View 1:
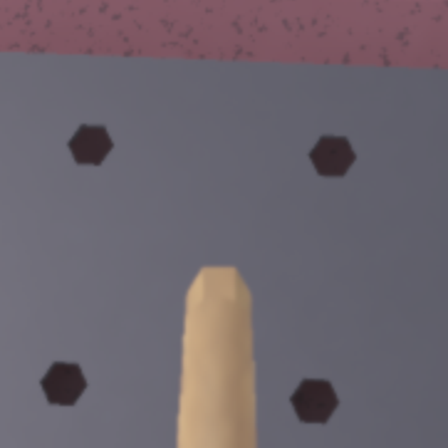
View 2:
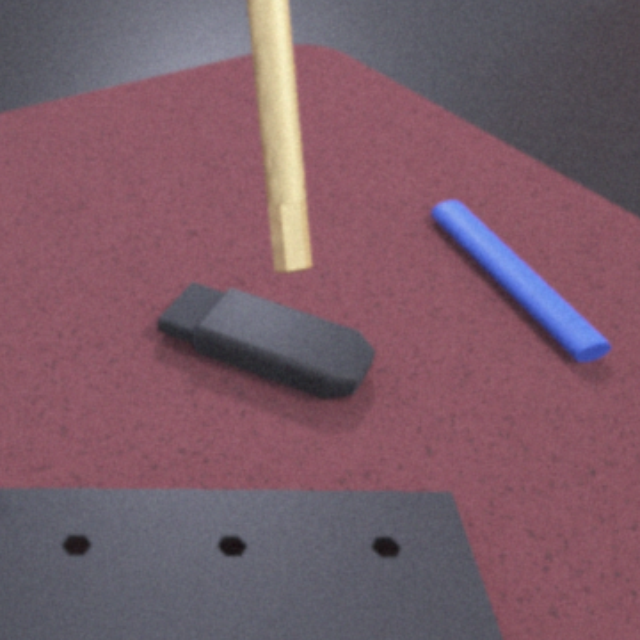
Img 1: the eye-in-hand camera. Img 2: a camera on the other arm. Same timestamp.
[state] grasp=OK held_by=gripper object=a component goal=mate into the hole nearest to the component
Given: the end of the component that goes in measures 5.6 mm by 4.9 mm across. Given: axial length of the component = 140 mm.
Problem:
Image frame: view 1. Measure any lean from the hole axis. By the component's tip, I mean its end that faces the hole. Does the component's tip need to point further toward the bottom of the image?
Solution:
Yes
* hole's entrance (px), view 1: [314, 400]
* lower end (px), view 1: [219, 291]
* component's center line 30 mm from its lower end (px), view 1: [217, 418]
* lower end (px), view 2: [293, 270]
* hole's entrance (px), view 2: [232, 546]
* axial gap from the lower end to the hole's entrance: 65 mm
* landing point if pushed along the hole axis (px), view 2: [241, 546]
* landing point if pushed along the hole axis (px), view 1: [298, 399]
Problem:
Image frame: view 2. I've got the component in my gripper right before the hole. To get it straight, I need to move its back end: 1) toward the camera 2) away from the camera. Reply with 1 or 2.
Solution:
1
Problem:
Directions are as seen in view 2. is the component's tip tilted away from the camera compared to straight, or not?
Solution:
no
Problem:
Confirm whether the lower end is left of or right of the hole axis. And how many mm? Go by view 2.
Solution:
right, 2 mm
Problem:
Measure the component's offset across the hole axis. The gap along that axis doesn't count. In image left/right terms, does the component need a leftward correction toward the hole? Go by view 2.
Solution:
Yes
